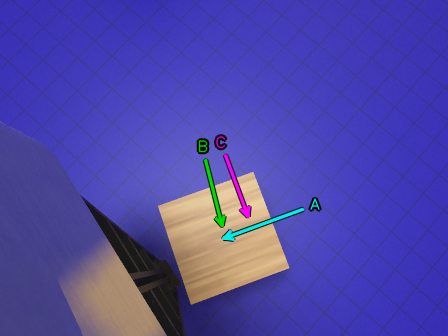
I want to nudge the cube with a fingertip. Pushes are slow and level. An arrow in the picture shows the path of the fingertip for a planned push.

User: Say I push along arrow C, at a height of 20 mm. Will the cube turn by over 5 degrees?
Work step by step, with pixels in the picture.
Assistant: The push goes from [225, 155] to [247, 216].
In the picture, it goes mostly down.
The center of mass is at [224, 237].
The push's line passes right of the center of mass.
Pushing down, right of the center of mass, turns it clockwise.
Answer: Yes.
